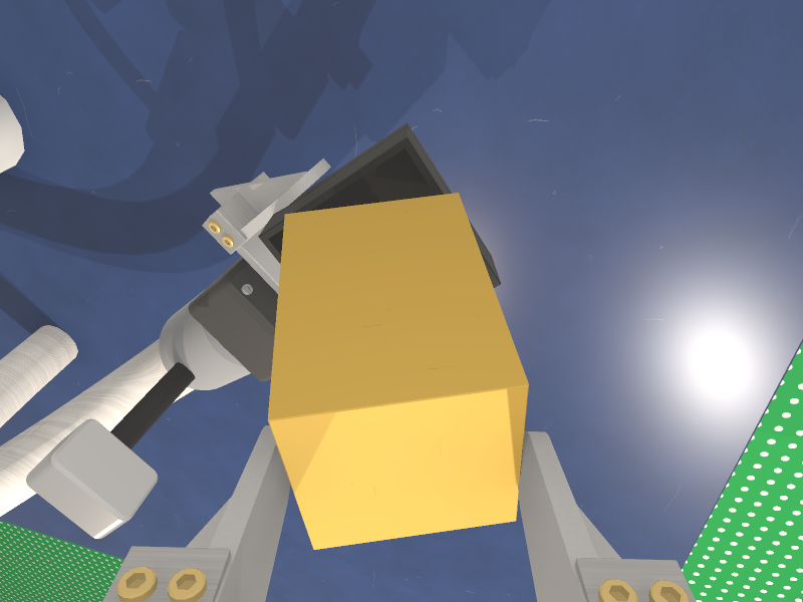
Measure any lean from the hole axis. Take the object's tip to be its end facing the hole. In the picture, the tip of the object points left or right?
left

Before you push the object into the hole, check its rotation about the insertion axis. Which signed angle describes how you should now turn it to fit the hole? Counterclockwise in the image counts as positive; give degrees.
+28°

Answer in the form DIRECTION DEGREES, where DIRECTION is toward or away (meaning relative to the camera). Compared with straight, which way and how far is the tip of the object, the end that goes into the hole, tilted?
toward 13

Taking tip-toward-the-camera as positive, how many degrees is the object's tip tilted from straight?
13 degrees

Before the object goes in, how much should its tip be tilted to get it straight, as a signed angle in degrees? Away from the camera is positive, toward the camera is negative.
+13°

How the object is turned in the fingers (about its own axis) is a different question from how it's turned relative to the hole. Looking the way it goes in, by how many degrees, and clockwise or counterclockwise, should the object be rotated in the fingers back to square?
It should be rotated 5° clockwise back to square.

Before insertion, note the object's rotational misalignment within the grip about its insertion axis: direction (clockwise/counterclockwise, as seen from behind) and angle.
Counterclockwise, 5°
